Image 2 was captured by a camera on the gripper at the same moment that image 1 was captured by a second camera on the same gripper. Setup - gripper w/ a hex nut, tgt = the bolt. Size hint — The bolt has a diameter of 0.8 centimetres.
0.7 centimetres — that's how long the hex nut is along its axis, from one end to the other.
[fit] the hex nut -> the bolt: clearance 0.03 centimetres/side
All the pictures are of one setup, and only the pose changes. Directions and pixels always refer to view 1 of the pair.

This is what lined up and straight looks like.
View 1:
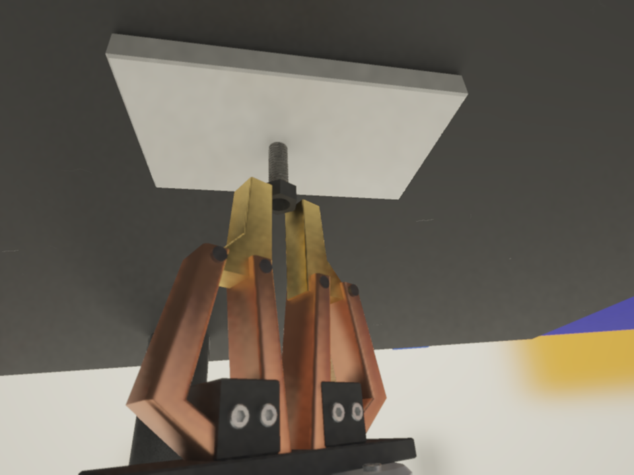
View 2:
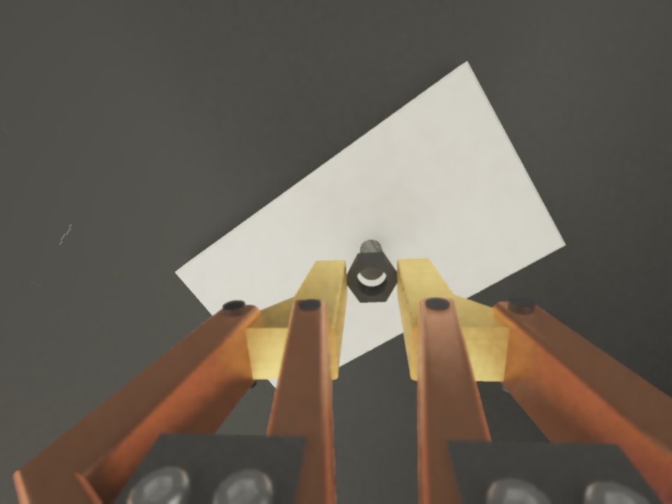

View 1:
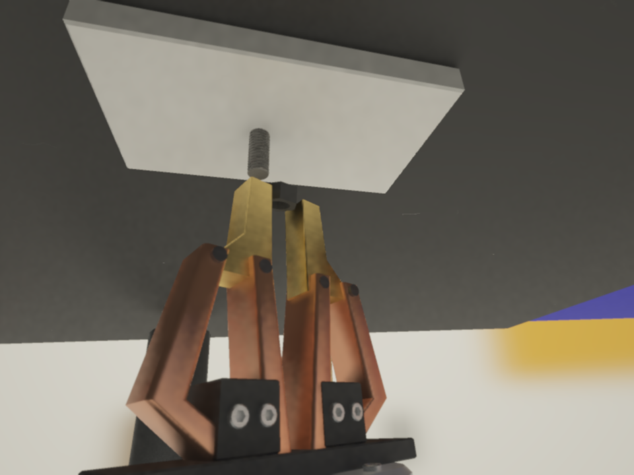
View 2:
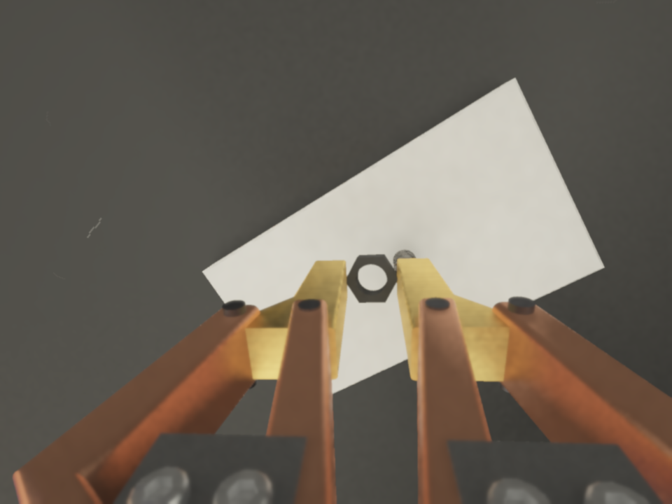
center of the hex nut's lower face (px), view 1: (279, 188)
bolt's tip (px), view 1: (258, 174)

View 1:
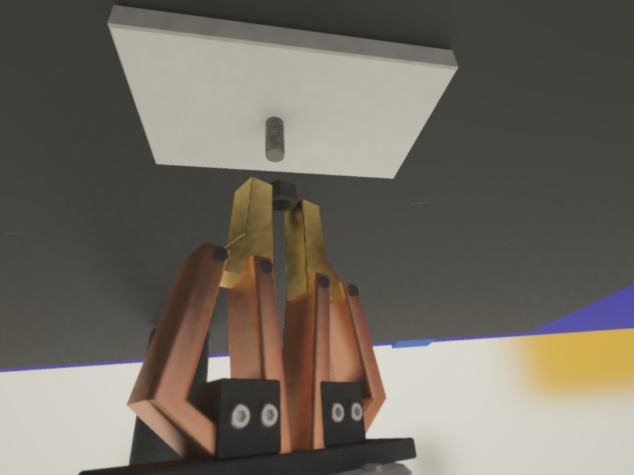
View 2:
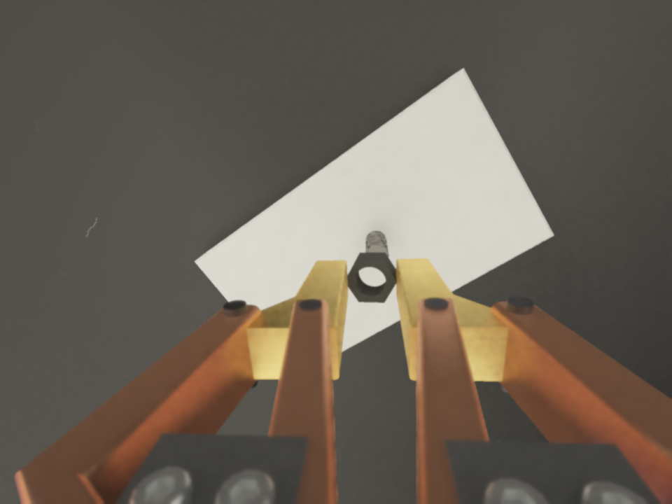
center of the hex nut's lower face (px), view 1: (277, 189)
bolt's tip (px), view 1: (275, 156)

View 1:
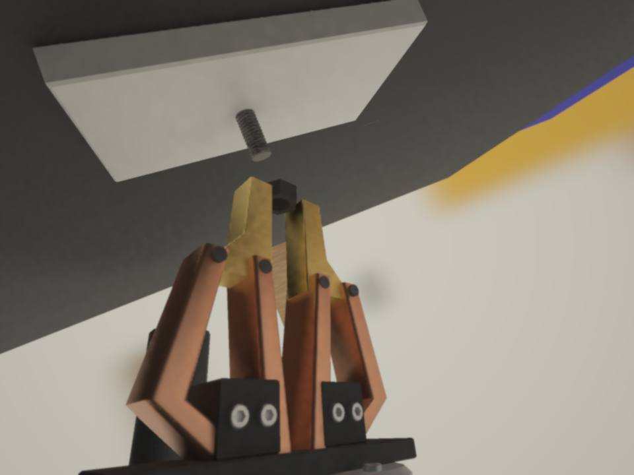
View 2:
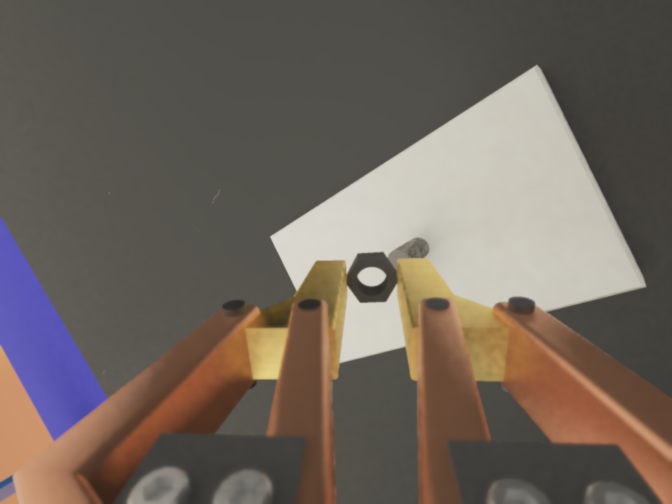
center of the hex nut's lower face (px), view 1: (278, 190)
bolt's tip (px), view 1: (261, 156)
